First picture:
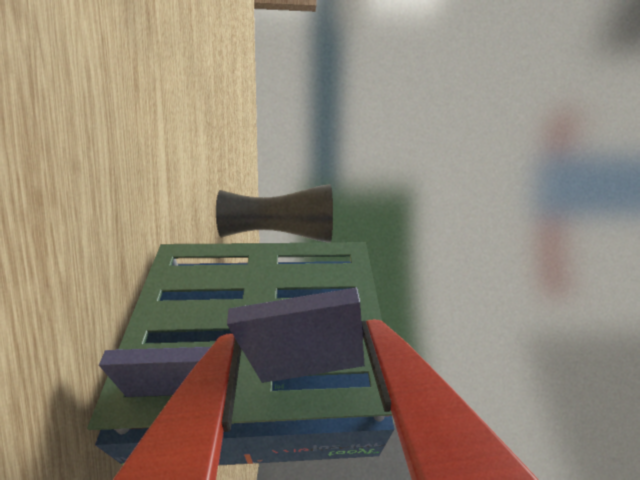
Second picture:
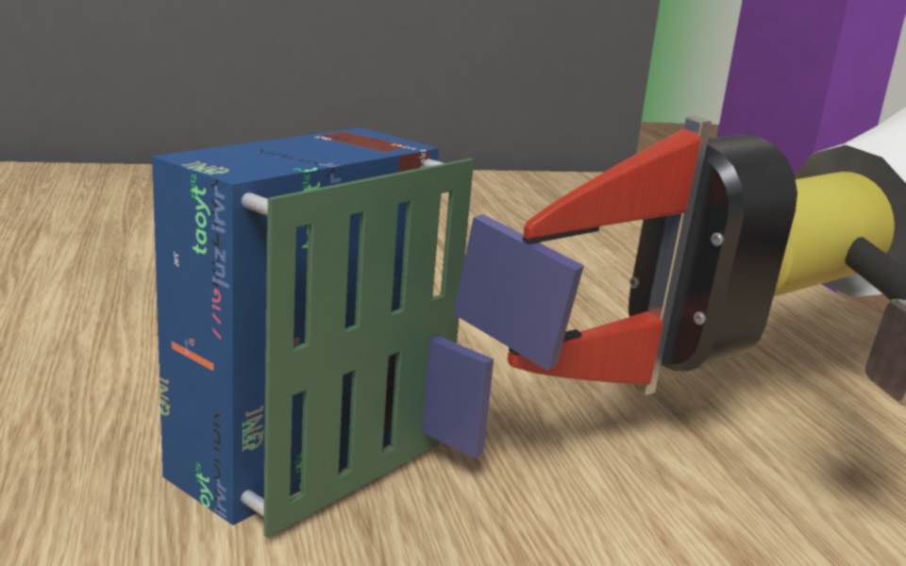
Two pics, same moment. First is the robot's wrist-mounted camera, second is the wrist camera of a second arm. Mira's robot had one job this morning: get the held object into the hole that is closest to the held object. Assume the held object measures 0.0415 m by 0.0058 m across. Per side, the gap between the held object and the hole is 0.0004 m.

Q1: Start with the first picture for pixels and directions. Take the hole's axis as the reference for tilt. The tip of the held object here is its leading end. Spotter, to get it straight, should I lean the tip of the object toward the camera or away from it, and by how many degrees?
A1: Toward the camera, 1.7°
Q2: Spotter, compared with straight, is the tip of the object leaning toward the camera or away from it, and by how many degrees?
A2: Away from the camera, 1.7°
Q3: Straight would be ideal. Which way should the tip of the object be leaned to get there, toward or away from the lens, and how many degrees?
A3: Toward the lens, 1.7°
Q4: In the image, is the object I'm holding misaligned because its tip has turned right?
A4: Yes
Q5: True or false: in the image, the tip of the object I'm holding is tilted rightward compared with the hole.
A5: True
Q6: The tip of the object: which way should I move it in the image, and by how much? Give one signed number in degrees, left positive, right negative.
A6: 9.2°
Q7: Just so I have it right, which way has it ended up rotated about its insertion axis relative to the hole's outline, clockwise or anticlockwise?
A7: Anticlockwise
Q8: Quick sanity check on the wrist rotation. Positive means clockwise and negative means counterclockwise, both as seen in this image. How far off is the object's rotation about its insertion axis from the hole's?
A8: -3.0°
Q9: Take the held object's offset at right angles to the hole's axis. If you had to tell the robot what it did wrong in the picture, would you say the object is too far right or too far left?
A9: I'd say it's too far left.
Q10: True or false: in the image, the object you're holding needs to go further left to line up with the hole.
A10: False
